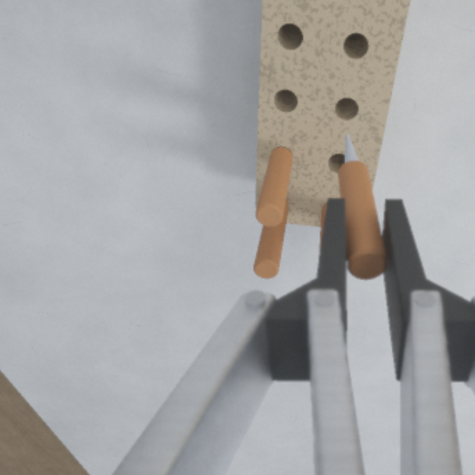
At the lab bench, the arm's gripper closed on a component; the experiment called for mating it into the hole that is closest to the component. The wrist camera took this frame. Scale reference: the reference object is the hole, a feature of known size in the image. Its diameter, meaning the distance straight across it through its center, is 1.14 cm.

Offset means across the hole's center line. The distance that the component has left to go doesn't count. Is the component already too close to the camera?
No
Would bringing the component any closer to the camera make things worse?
No
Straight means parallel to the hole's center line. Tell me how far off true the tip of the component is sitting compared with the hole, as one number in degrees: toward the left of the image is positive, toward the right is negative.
3°
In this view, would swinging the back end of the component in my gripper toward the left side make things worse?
No
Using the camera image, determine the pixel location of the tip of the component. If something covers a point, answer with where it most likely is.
[347, 135]
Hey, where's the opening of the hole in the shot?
[346, 109]
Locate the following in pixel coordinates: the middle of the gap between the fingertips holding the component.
[363, 227]
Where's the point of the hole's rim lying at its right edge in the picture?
[358, 108]
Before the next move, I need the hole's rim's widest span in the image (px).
24 px
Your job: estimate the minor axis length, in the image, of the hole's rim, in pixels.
23 px
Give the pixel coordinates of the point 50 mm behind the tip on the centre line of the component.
[356, 194]
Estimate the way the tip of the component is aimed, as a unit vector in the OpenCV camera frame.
[-0.06, -0.58, 0.81]
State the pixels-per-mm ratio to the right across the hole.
2.1
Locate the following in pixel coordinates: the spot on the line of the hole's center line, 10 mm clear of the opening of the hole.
[347, 116]
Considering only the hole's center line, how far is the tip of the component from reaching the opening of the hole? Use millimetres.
28.6 mm
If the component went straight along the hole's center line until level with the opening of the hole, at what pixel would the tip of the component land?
[346, 111]
